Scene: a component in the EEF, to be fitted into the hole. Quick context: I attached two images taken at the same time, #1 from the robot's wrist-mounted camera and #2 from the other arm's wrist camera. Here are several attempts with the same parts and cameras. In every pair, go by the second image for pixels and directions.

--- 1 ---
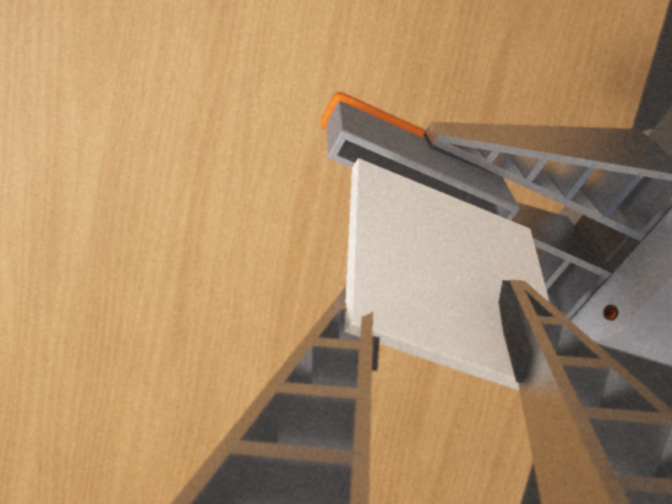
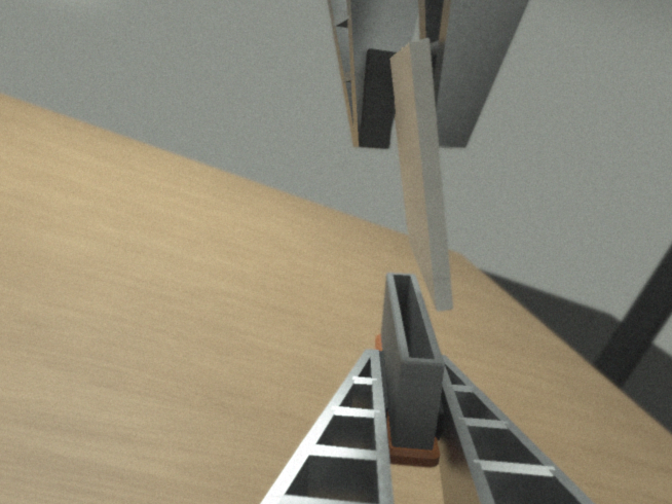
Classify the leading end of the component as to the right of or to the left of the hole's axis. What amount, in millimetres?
right, 3 mm
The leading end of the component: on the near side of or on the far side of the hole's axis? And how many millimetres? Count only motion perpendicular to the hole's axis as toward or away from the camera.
near side, 1 mm
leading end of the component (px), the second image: (426, 269)
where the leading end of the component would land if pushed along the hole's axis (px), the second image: (422, 311)
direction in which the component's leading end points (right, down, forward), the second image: [0.18, 0.93, 0.32]

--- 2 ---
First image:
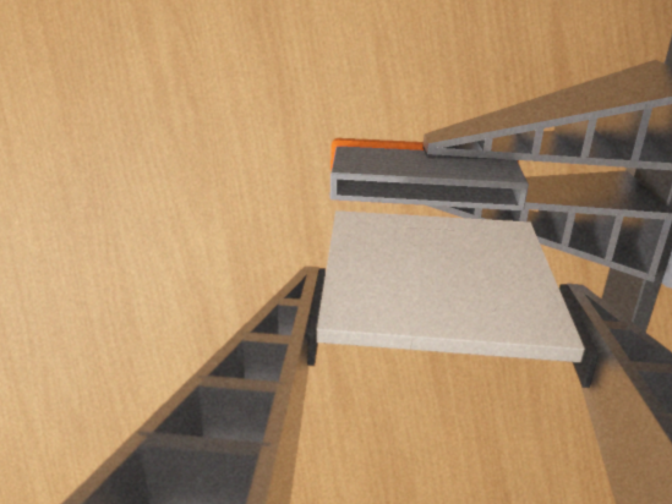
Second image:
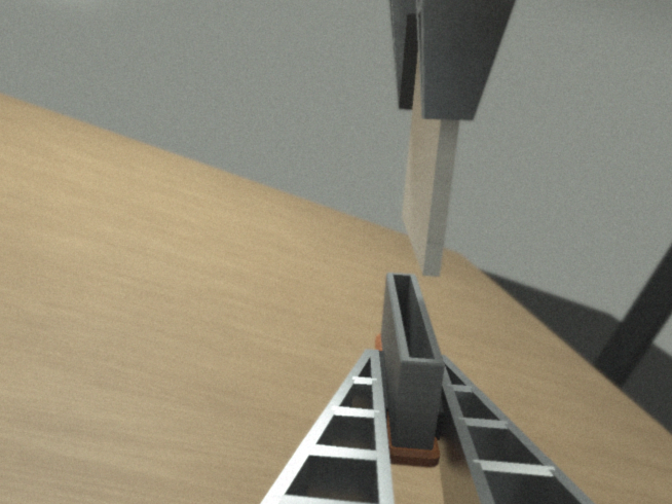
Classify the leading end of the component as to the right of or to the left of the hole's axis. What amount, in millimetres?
0 mm
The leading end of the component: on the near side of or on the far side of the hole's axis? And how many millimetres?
0 mm
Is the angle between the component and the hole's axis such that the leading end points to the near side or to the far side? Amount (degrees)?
0 degrees
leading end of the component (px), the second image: (417, 242)
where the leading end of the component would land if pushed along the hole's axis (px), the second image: (409, 308)
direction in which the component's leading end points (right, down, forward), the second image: [-0.03, 0.94, 0.34]

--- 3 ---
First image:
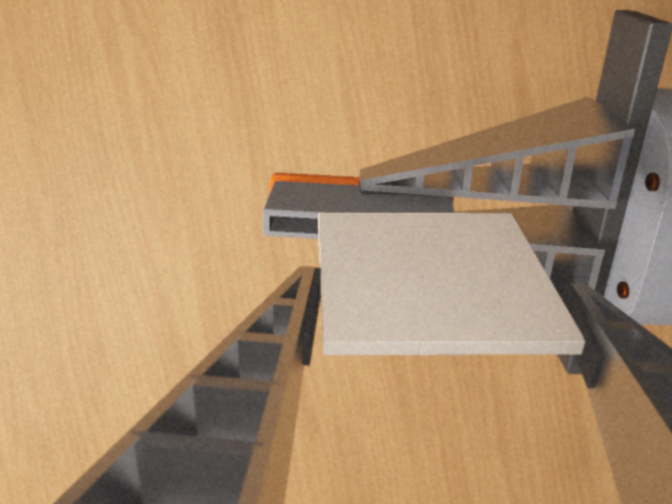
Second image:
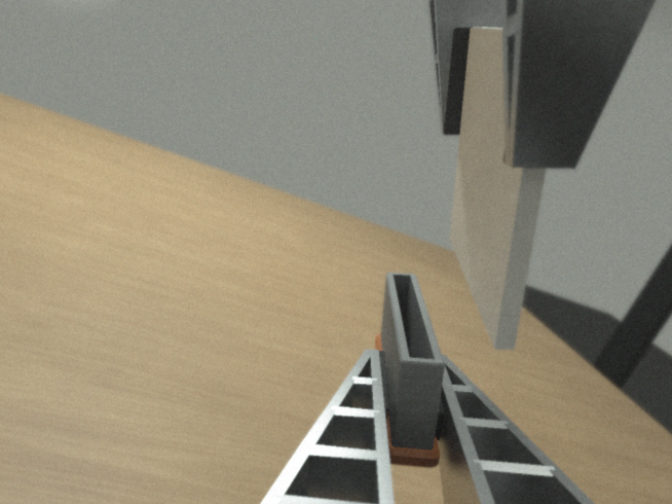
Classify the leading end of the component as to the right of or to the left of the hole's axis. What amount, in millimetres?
right, 13 mm
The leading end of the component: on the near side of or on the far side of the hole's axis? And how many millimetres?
near side, 12 mm
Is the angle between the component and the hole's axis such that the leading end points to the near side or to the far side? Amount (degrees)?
far side, 7 degrees
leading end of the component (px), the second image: (475, 284)
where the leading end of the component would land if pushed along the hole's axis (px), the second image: (466, 338)
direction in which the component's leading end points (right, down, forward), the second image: [0.03, 0.90, 0.44]
